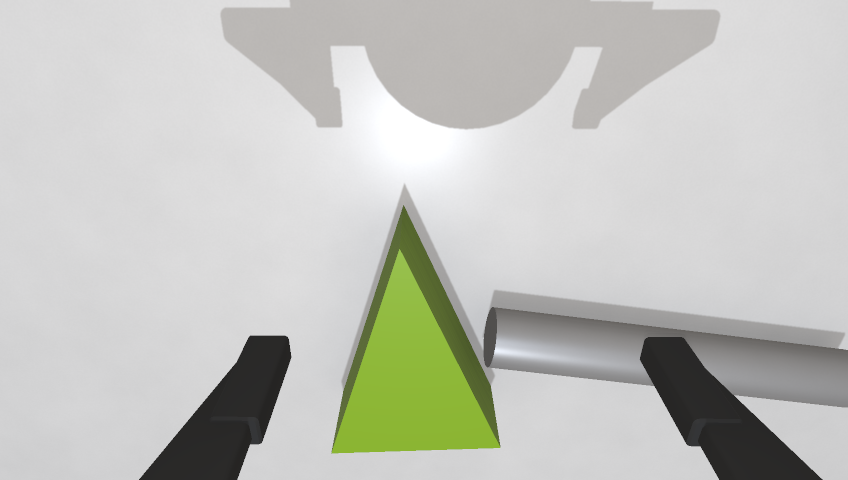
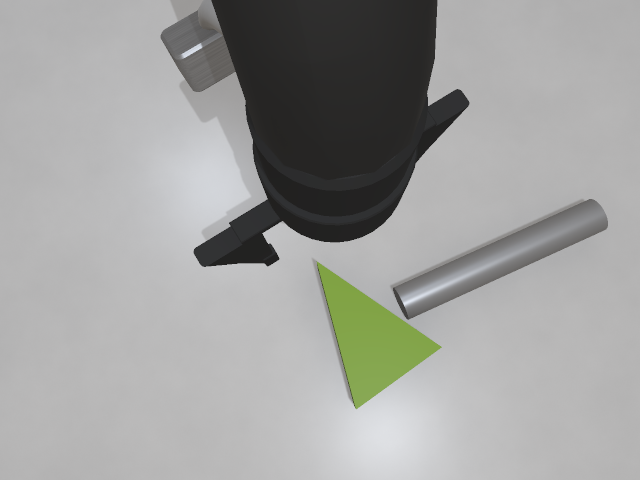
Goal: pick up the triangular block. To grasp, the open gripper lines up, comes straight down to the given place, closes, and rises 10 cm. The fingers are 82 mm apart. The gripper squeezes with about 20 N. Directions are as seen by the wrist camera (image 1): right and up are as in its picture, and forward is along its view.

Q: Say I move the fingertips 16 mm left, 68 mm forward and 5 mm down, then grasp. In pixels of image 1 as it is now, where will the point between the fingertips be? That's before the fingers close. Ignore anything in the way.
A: [407, 323]

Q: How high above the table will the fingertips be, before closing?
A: 45 mm

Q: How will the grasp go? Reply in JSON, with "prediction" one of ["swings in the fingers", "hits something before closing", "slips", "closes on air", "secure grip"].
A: {"prediction": "closes on air"}

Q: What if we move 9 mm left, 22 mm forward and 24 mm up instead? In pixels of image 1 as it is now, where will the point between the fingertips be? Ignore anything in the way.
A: [426, 243]

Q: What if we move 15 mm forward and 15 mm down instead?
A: [461, 390]

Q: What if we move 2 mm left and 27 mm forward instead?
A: [452, 327]

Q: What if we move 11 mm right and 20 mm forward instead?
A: [499, 332]

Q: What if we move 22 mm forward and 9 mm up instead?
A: [459, 300]

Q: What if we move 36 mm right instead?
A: [618, 347]

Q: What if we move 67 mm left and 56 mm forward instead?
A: [255, 313]

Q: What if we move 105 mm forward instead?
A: [446, 297]
